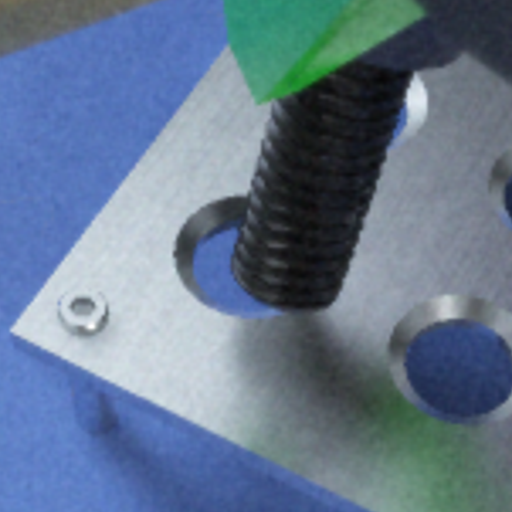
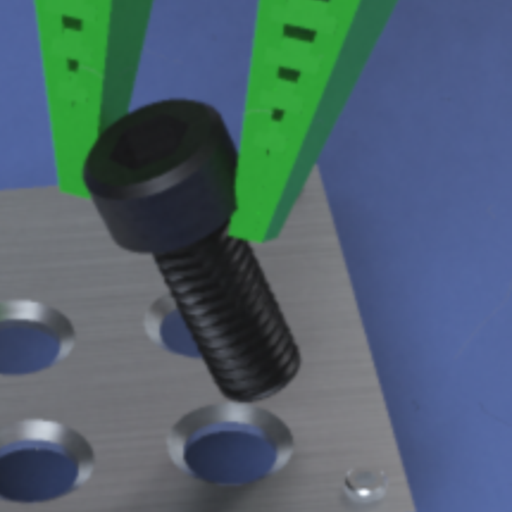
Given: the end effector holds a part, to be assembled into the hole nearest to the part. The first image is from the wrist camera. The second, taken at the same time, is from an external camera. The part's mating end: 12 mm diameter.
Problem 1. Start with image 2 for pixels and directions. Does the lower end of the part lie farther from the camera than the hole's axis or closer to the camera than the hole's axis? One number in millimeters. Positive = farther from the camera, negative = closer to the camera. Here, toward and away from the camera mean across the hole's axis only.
7.2
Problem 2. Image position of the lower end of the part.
(260, 373)
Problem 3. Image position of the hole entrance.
(230, 443)
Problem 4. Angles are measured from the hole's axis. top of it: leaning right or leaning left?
left
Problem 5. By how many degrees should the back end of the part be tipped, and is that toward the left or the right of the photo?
21°, toward the right.
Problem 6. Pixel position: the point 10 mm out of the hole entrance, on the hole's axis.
(230, 383)
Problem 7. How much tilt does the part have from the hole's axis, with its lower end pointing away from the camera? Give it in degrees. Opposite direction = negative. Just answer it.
1
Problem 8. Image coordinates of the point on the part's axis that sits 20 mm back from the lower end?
(205, 258)
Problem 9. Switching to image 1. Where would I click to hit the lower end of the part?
(284, 279)
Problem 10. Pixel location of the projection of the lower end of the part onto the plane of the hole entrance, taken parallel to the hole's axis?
(282, 313)
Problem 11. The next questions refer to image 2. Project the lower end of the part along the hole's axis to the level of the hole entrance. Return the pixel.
(259, 407)
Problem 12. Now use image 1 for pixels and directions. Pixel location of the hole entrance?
(249, 255)
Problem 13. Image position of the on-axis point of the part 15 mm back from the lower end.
(323, 152)
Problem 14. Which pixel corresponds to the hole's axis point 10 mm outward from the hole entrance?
(252, 194)
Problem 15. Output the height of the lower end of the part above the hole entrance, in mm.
5.9
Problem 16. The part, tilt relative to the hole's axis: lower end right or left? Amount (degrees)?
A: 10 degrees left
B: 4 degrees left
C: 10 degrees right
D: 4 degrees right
A
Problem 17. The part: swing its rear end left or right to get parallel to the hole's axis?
Left
